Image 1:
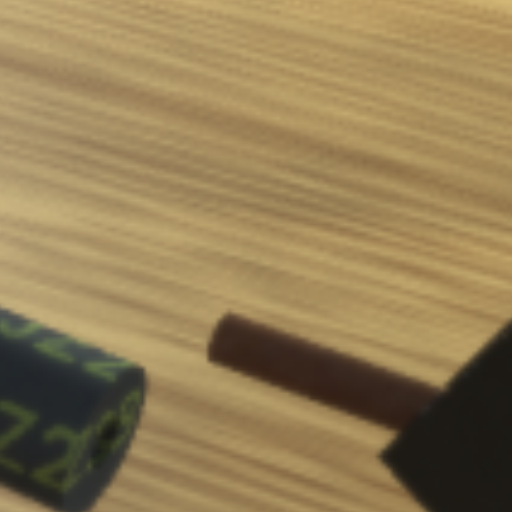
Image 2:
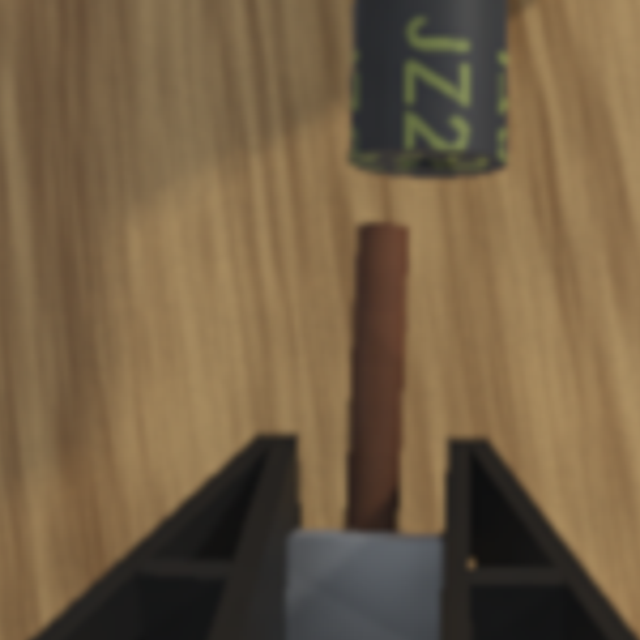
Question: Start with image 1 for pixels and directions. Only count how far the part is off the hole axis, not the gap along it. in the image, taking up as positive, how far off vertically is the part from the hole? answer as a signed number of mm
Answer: +12.1 mm
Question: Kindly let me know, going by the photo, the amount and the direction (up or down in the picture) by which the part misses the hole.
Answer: Up, 12.1 mm
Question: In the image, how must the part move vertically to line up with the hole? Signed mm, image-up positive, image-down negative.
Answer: -12.1 mm
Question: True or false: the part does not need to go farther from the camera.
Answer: False
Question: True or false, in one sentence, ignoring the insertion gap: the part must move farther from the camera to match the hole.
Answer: True, it must move farther from the camera.
